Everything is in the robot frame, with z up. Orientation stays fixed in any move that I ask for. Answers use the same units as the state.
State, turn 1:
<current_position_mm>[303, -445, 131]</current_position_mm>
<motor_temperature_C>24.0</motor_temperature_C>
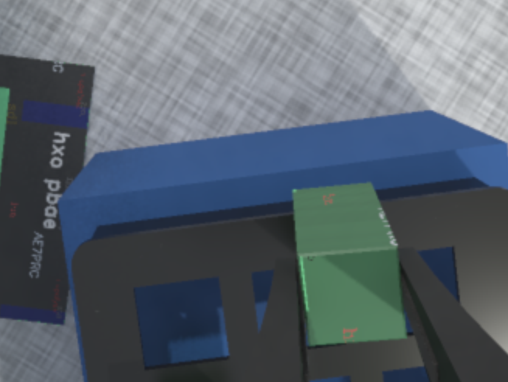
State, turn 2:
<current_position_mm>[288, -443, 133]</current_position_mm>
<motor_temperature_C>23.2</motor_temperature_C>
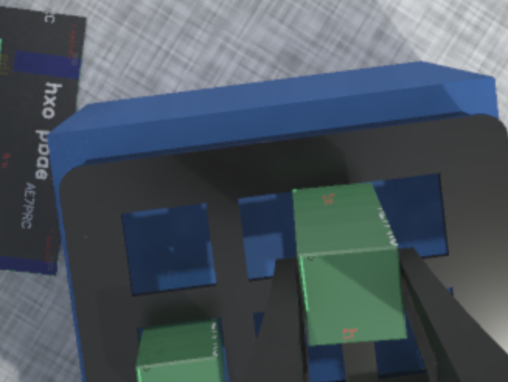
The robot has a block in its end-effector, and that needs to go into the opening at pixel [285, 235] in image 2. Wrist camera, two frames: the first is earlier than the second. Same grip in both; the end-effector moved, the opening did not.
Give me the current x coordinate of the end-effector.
288 mm
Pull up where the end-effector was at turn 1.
[303, -445, 131]
